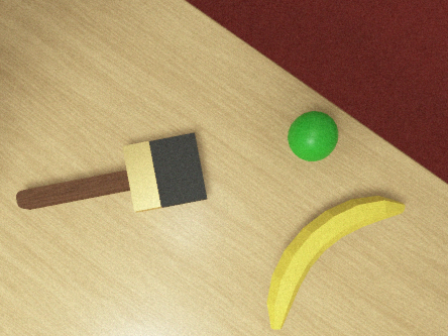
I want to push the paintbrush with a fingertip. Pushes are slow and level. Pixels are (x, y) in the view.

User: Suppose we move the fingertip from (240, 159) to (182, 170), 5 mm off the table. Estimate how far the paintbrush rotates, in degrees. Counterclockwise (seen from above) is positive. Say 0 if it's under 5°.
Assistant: 0
